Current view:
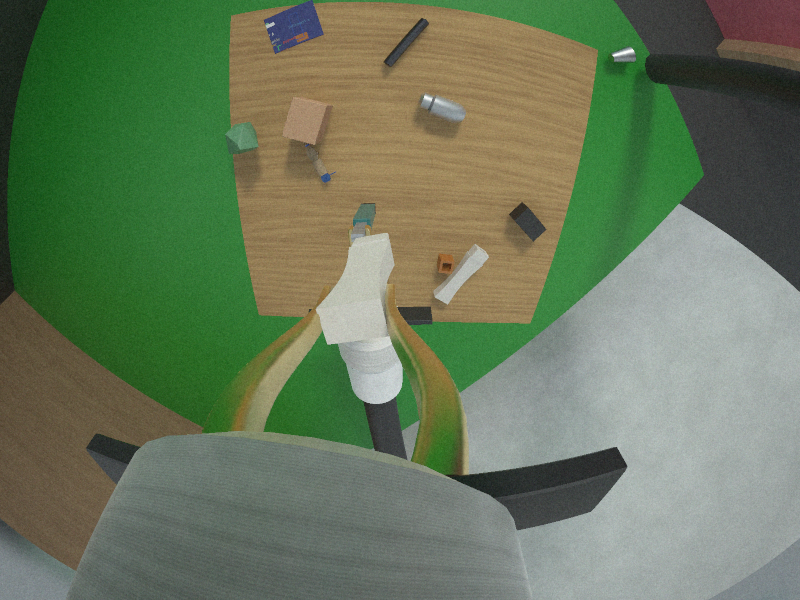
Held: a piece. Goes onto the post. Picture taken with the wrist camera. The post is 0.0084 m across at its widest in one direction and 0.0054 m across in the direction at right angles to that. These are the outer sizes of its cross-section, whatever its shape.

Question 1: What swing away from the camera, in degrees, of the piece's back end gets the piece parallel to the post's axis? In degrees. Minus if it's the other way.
1
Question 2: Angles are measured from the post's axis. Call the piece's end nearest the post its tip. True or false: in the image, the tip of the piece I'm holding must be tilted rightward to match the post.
False
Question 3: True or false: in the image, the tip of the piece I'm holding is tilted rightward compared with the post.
True
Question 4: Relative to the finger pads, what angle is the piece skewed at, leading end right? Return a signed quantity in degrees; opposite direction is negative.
2
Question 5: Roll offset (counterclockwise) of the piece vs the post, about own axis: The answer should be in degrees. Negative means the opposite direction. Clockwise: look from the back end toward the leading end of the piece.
9
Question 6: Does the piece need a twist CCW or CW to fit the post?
It needs a 9° twist CW.
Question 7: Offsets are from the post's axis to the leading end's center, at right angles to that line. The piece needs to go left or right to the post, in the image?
Left
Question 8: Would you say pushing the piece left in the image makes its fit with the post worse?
No
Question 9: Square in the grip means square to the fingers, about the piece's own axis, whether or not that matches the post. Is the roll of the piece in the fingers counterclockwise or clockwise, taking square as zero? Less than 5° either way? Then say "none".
counterclockwise
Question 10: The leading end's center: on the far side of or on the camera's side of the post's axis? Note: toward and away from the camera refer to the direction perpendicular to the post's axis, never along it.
camera's side
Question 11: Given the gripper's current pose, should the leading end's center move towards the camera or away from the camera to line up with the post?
away
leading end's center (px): [374, 249]
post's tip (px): [357, 237]
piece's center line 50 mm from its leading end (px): [364, 281]
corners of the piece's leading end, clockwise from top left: [354, 238], [387, 232], [393, 259], [360, 265]
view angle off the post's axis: 17°
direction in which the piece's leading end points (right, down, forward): [0.01, -0.44, 0.90]
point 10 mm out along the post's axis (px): [355, 242]
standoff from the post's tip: 27.4 mm
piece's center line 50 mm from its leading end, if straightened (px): [368, 283]
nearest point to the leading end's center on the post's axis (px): [352, 250]
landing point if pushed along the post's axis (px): [376, 236]
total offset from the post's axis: 12.8 mm
